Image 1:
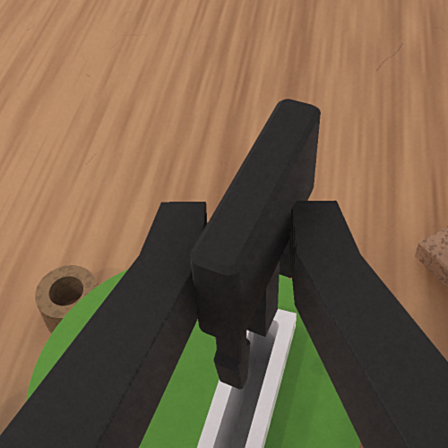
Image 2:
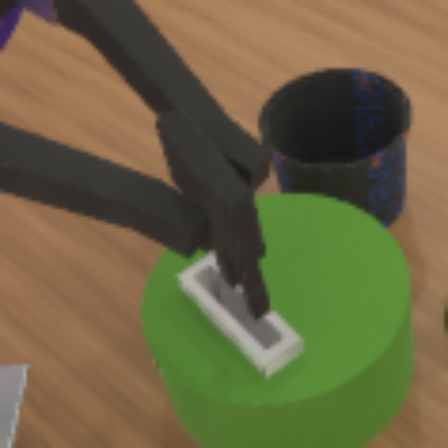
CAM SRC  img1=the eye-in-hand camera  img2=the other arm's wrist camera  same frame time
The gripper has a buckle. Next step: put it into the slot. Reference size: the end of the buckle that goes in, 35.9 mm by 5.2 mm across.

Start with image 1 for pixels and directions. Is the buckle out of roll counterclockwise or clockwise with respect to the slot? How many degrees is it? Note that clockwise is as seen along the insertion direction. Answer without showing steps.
Clockwise, 7 degrees

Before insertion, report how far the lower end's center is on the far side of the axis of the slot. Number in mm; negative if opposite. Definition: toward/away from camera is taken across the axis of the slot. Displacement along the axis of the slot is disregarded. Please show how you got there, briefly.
Image 1: lower end at (260,320), slot at (246,386)
Image 2: lower end at (234,278), slot at (237,305)
Let g be the gap along the axis, d the offset away from image 1's camera, and s the offset to the right in image 1
s ≈ 3.1 mm
In image 1 it looks 13.6 mm out along the axis: 0.43 g + 0.9 d - 0.02 s = 13.6
In image 2 it looks 7.3 mm out along the axis: 0.64 g - 0.6 d - 0.48 s = 7.3
Solving: g = 19.3 mm, d = 6.0 mm
Final answer: 6.0

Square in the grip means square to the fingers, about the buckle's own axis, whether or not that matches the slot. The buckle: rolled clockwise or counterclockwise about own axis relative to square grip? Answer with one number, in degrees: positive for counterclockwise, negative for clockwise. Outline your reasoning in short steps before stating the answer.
Across its lower end, its midline runs from (249,316) to (271,324)
Square in the fingers, that would run from (248,320) to (272,320)
So it's rolled about 23° clockwise
Final answer: -23
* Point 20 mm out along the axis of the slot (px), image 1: (245,344)
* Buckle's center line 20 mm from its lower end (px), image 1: (260,266)
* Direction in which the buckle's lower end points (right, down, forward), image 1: [0.06, 0.67, 0.74]
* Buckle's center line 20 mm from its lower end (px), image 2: (221,228)
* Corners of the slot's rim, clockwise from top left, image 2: (192,276), (210,264), (285,337), (266,350)
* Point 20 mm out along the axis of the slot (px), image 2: (224,260)
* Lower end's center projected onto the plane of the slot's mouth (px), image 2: (246,321)
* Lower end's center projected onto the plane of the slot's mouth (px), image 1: (260,363)
